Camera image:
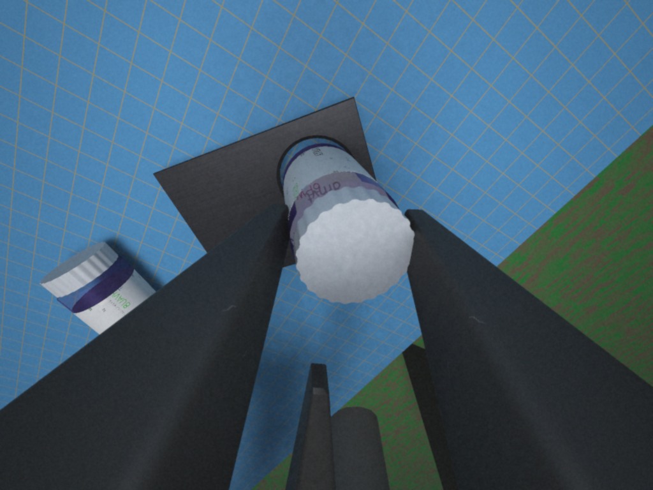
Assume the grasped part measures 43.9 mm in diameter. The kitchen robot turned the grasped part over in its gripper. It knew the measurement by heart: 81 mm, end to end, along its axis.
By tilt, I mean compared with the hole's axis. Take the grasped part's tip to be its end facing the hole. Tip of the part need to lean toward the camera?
Yes
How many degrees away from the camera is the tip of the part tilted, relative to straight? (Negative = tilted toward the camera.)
2°
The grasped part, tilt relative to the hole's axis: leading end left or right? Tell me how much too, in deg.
left, 8°
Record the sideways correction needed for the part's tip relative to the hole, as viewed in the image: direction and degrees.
Right, 8°
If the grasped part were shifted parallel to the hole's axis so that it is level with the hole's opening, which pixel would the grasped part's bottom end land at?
(320, 175)
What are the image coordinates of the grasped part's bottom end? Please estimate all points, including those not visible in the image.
(321, 182)
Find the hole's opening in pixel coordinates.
(317, 177)
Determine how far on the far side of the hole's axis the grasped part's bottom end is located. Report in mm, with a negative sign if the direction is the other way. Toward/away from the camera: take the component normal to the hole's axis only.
-1.1
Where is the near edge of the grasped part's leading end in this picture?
(319, 146)
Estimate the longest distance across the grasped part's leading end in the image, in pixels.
69 px
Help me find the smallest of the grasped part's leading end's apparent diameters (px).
66 px
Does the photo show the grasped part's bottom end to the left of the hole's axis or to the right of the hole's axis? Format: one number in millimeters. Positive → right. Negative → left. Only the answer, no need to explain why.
2.1
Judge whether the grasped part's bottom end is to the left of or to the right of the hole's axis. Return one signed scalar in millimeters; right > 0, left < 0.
2.1
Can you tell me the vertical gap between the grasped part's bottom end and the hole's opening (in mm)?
10.8 mm
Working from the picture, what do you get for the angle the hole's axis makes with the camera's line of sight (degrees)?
19°
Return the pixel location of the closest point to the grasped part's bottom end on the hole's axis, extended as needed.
(317, 184)
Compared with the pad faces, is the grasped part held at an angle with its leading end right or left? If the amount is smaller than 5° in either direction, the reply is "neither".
left
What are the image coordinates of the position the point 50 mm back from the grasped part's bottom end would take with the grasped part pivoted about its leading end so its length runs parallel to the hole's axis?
(323, 222)
